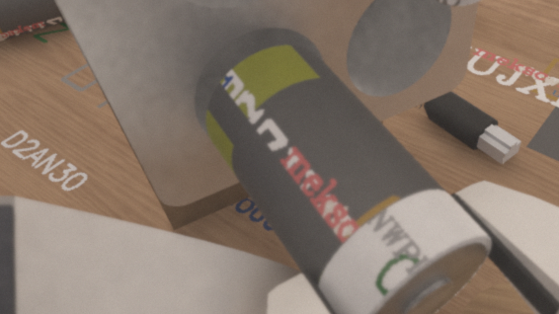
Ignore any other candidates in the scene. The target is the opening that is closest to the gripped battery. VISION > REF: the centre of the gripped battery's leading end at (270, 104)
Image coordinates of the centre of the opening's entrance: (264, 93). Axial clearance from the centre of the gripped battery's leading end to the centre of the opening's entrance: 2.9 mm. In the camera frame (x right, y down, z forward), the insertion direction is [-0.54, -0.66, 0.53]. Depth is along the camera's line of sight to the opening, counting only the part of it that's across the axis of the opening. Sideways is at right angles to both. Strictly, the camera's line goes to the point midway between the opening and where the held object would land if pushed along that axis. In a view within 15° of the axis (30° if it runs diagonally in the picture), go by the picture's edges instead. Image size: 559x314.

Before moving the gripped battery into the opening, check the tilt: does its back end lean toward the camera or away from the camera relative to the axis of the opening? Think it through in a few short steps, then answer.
Tip at (270, 104)
50 mm back along its center line: (392, 255)
If it were straight, that would be at (382, 249)
The difference has a component of 11.3 px away from the camera
At about 2.32 px/mm, that's 11.3 / 2.32 = 4.9 mm
Its back end leans asin(4.9 / 50) = 6° that way, so its tip points toward the camera
Answer: away
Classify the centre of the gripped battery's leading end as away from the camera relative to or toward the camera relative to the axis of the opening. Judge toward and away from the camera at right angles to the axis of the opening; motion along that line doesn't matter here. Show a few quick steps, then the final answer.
Tip at (270, 104), opening at (264, 93)
Gap along the axis ≈ 2.9 mm
Pushed straight in, it lands at (265, 98)
Its miss has a component of 4.3 px away from the camera
Scale that way ≈ 3.2 px/mm
Offset = 4.3 / 3.2 = 1.3 mm
Answer: away
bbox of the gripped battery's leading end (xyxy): [205, 44, 327, 156]
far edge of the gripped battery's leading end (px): (295, 137)
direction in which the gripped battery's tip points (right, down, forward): [-0.58, -0.69, 0.44]
